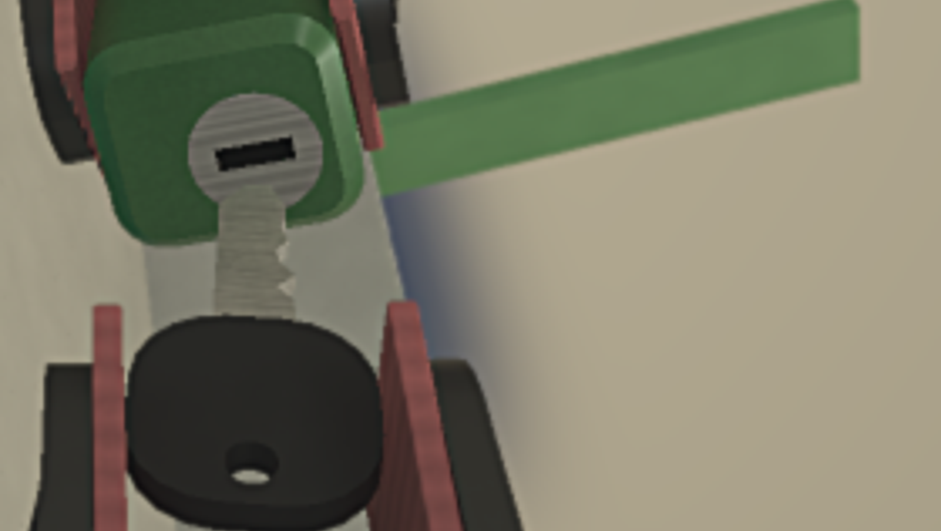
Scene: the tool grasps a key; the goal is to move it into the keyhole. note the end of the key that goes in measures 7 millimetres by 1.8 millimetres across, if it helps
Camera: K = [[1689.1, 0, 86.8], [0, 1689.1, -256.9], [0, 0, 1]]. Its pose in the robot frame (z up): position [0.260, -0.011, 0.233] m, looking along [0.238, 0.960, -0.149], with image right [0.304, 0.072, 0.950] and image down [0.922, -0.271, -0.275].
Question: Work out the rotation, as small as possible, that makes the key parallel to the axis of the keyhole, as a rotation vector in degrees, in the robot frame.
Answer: [-4, 0, -5]

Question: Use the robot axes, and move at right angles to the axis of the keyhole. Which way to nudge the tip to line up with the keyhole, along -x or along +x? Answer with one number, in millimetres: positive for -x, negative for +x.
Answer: 0.0

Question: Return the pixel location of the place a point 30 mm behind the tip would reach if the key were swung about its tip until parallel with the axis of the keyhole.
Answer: (269, 403)

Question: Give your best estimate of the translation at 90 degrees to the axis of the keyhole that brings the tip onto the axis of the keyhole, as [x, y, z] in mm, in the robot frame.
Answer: [0.0, 0.0, -0.1]

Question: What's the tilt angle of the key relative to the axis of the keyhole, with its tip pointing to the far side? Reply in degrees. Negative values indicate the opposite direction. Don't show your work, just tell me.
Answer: -6

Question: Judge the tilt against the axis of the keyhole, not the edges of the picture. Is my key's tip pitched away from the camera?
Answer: No.

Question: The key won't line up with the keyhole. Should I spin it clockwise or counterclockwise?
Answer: Spin it 13° counterclockwise.

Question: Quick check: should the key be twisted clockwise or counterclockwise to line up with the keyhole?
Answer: counterclockwise

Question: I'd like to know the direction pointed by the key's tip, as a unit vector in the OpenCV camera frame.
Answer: [0.11, -0.37, 0.92]

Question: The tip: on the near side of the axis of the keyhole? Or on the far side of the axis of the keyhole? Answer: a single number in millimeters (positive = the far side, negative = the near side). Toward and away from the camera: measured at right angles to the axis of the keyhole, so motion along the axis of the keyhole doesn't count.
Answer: 0.0

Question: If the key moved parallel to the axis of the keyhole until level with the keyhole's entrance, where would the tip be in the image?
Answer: (256, 153)

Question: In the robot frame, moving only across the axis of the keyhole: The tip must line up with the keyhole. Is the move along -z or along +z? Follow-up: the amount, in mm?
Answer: -z, 0.1 mm

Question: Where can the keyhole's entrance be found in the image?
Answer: (255, 154)

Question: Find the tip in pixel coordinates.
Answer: (258, 193)

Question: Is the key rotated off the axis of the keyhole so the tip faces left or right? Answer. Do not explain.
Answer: Right

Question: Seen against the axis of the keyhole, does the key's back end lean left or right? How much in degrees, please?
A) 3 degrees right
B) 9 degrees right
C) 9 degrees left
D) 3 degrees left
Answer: D

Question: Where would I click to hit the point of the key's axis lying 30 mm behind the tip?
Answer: (252, 435)
